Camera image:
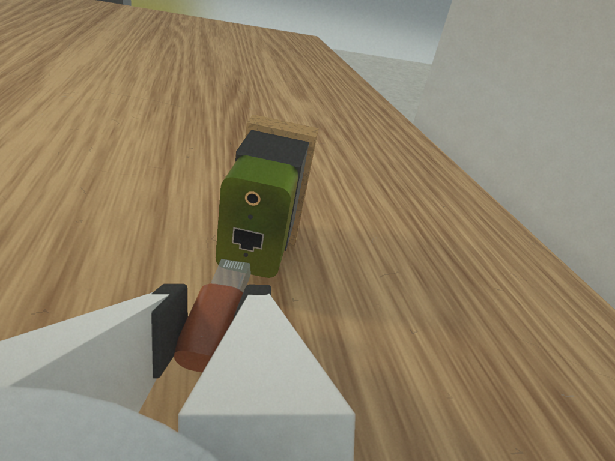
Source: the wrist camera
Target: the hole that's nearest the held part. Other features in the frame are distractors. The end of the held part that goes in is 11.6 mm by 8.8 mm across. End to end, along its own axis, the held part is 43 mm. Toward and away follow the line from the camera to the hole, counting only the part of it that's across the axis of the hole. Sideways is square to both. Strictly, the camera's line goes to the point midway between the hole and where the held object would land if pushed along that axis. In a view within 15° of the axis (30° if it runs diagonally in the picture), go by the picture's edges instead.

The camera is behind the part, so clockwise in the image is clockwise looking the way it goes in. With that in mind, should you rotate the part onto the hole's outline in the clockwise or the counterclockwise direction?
Rotate it in the clockwise direction.

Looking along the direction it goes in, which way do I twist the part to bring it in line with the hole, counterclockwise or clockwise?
Twist it 7° clockwise.

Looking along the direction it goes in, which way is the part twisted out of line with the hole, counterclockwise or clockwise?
It's twisted 7° counterclockwise out of line.

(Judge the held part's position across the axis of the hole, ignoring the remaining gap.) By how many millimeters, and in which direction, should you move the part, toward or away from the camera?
4.8 mm toward the camera

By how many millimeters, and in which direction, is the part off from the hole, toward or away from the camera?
4.8 mm away from the camera

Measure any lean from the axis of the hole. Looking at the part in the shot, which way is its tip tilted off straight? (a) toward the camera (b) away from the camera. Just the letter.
a

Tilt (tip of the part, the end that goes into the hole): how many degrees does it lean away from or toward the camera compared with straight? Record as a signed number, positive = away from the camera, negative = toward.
-12°

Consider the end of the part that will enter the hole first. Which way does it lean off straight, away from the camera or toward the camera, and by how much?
Toward the camera, 12°
